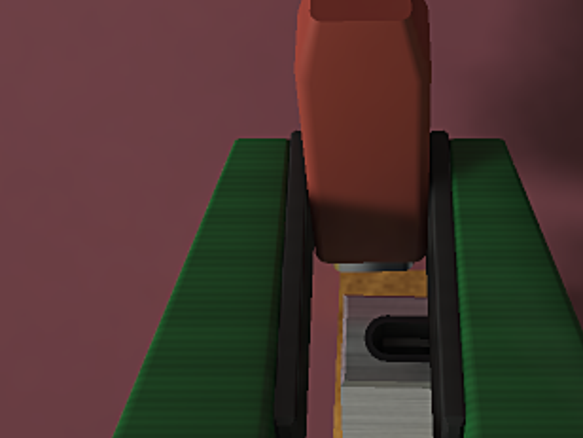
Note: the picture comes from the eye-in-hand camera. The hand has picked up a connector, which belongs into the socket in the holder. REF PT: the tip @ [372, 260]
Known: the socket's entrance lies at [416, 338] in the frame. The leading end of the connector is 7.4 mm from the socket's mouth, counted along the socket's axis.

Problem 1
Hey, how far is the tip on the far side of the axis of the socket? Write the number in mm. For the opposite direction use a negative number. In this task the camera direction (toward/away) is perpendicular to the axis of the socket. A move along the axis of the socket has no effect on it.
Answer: 4

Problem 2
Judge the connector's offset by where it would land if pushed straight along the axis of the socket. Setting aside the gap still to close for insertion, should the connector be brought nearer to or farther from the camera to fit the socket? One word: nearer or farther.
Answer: nearer

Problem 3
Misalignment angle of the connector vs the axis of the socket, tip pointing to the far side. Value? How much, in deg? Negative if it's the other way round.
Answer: 2

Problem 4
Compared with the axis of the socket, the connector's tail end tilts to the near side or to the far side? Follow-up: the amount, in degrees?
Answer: Near side, 2 degrees

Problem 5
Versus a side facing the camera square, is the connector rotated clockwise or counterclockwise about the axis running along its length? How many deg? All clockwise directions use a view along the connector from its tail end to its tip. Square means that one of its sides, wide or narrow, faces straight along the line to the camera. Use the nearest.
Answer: Clockwise, 2 degrees

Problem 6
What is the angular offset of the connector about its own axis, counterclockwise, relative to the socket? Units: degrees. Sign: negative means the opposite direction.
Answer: 1

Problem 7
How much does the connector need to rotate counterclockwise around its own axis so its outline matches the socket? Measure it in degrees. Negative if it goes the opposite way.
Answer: -1

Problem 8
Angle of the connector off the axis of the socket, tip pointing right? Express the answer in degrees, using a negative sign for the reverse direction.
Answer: 1
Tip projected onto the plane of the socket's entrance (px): [372, 297]
